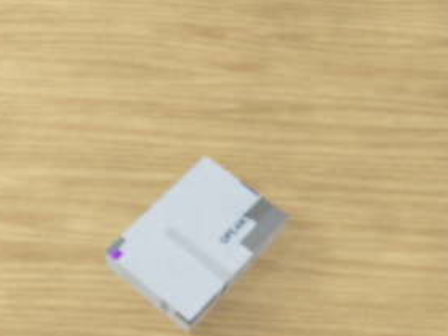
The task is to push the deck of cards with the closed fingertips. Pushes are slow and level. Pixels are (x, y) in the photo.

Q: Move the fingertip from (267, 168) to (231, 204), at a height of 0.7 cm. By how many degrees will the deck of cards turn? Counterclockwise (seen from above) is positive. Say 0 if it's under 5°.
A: 0
